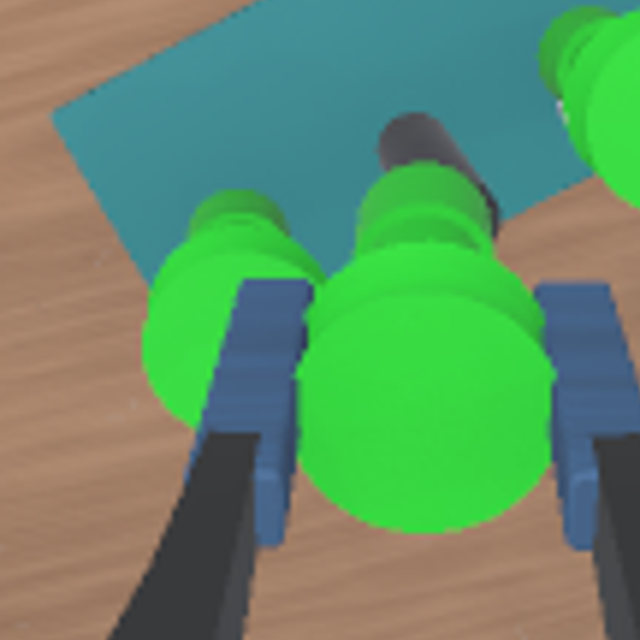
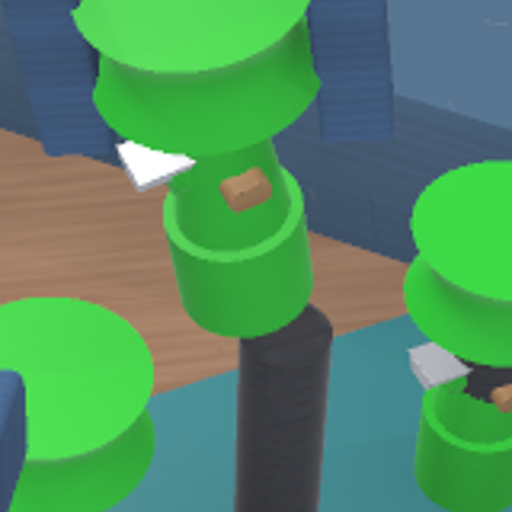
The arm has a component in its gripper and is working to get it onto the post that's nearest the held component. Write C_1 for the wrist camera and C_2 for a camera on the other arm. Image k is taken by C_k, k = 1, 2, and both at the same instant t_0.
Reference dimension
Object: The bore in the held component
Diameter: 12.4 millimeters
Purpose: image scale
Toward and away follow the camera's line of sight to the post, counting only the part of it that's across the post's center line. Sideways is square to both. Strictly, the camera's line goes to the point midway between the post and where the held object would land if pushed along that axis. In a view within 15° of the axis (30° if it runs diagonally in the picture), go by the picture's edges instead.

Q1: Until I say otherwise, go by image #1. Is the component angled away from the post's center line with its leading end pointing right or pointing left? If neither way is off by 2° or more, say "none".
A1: Right
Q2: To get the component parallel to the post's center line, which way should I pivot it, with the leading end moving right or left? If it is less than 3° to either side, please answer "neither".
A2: Left
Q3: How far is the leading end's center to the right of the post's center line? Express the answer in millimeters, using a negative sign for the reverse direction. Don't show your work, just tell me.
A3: -4.0
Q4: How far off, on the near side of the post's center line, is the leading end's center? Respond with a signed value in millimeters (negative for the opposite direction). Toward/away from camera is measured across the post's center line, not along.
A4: 3.7
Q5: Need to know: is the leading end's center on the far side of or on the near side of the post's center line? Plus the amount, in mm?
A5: 3.7 mm to the near side
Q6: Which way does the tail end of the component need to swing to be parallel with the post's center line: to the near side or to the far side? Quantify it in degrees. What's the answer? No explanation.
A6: 1° to the near side
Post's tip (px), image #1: (458, 224)
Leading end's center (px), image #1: (423, 225)
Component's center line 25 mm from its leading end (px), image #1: (424, 306)
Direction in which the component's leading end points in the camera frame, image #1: [0.02, -0.37, 0.93]
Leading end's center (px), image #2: (246, 286)
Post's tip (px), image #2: (286, 323)
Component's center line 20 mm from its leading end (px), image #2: (227, 179)
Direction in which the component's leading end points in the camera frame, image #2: [0.10, 0.61, 0.78]
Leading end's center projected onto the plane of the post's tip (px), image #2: (245, 313)
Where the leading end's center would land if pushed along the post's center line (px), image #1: (418, 214)
